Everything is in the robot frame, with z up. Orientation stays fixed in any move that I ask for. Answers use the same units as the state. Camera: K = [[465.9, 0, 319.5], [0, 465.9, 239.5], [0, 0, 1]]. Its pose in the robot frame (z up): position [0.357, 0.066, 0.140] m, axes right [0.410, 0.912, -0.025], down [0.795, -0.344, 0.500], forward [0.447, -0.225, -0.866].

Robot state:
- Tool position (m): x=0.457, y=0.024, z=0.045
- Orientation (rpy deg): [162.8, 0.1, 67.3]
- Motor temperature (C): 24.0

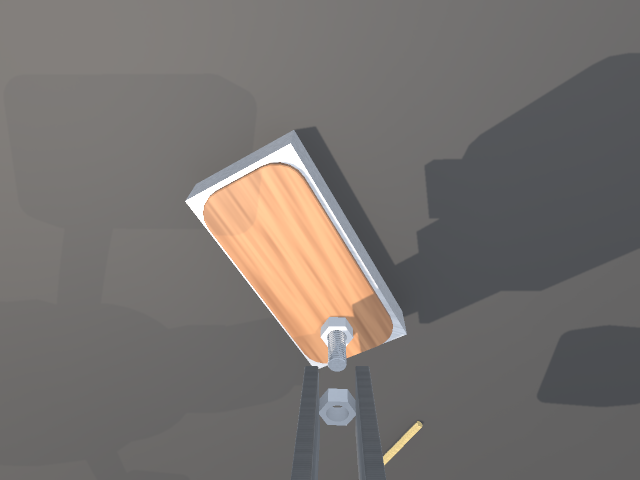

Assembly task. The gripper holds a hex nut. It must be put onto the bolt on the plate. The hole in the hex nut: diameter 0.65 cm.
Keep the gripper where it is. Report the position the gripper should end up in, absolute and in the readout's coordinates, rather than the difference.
x=0.457, y=0.024, z=0.045
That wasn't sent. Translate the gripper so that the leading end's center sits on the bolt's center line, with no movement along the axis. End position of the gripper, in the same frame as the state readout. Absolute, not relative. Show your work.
Now at x=0.457, y=0.024, z=0.045
Move by x=-0.002, y=0.001, z=0.000
x: 0.457 - 0.002 = 0.455
y: 0.024 + 0.001 = 0.025
z: 0.045 + 0.000 = 0.045
So: x=0.455, y=0.025, z=0.045
